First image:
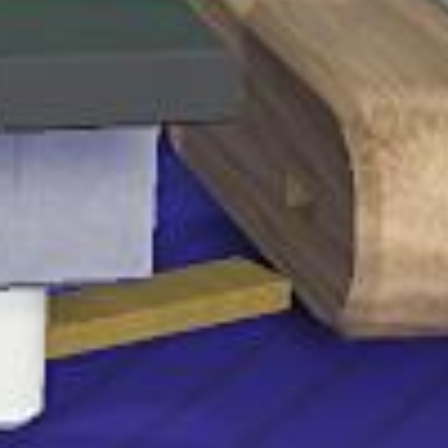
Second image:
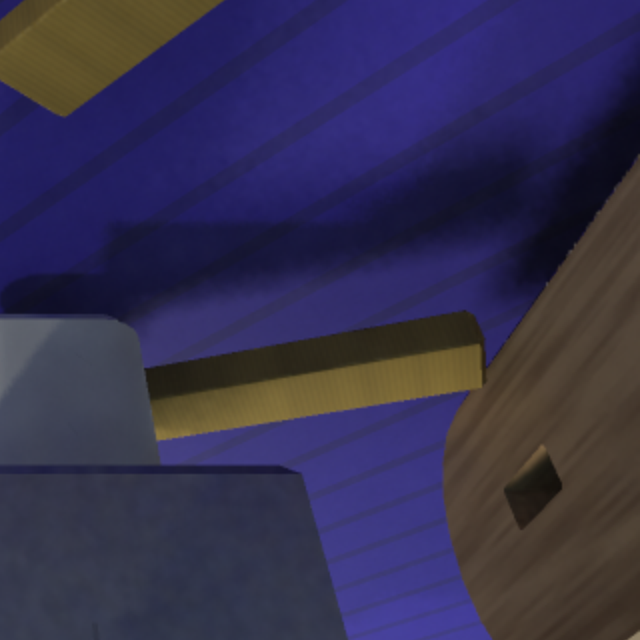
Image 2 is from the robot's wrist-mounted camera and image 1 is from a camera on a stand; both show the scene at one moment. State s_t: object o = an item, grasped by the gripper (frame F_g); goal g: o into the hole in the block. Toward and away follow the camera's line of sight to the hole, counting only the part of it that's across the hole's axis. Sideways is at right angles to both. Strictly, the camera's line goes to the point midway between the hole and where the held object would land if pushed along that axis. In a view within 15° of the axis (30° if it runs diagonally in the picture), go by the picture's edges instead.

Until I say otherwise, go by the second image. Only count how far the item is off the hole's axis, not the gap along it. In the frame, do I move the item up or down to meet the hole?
down
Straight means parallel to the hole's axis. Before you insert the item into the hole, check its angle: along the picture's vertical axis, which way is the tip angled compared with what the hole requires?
Up
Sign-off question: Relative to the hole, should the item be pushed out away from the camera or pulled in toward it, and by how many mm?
In toward the camera, 0.7 mm
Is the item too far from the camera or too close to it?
Too far from the camera, by 0.7 mm.
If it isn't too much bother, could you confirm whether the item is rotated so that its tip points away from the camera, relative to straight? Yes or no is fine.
No
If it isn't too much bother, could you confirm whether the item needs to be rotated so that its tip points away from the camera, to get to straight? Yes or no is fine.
Yes
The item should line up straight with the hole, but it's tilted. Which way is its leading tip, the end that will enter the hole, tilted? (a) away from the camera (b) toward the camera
b
